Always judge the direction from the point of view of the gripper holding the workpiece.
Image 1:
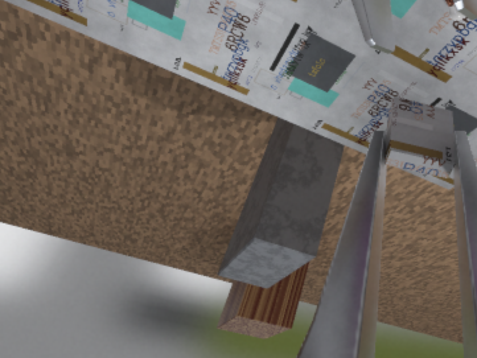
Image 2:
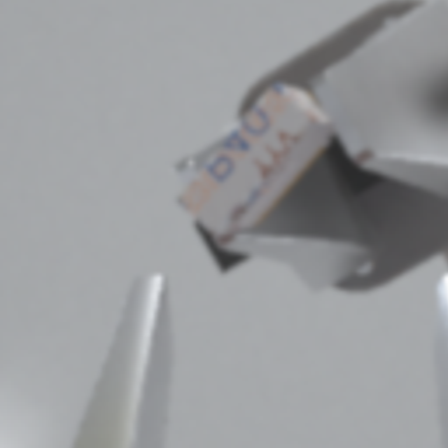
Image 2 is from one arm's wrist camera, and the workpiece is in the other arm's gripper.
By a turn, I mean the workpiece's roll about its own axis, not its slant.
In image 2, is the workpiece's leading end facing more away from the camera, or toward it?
Toward
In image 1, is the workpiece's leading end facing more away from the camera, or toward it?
Away
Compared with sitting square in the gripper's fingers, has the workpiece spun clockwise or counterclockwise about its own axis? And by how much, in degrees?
18 deg clockwise
